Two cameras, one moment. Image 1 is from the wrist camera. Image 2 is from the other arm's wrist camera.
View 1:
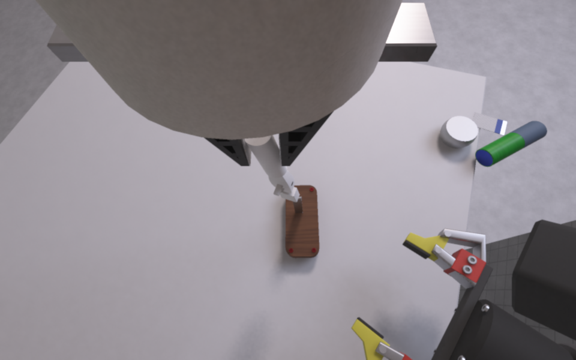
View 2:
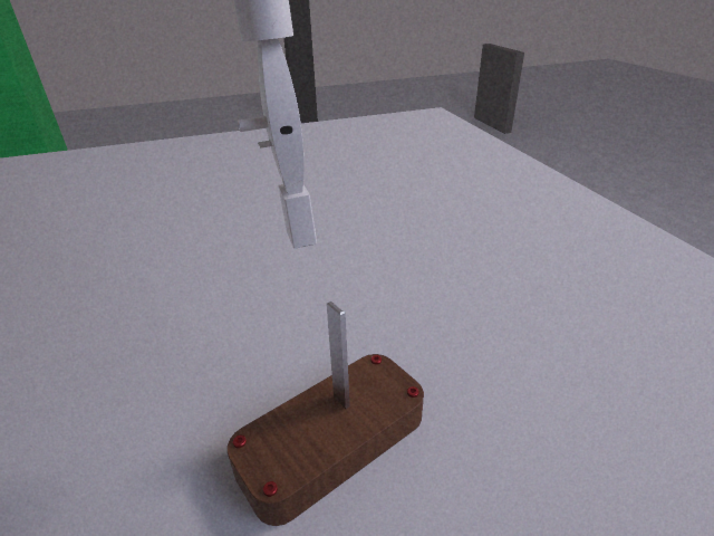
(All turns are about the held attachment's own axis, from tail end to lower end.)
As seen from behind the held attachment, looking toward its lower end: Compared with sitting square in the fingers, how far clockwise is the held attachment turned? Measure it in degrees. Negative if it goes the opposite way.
+21
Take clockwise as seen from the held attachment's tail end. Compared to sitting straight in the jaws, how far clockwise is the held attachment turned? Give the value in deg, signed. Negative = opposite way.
+21
